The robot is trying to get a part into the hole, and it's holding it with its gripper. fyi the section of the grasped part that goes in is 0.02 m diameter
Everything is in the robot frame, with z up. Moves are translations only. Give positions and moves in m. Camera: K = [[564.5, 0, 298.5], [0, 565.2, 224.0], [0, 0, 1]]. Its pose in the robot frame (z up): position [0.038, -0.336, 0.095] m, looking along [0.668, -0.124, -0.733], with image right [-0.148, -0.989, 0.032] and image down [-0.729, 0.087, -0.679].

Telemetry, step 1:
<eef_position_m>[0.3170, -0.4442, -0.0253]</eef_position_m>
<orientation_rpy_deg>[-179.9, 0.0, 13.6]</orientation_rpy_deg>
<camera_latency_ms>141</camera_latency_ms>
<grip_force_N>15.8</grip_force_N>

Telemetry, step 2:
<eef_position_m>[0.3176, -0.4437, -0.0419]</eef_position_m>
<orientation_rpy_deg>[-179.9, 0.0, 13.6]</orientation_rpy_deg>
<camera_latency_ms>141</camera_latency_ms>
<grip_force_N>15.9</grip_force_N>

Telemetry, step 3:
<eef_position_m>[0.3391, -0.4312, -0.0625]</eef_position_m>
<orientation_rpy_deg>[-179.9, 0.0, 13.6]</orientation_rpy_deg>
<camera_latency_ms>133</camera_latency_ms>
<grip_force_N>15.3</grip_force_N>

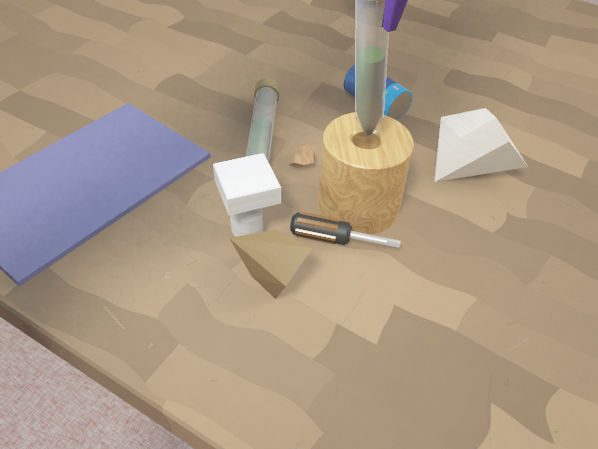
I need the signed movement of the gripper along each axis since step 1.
[0.0221, 0.0130, -0.0372]
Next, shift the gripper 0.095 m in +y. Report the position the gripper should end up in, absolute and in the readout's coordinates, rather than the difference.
[0.3391, -0.3362, -0.0625]
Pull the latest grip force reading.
15.3 N
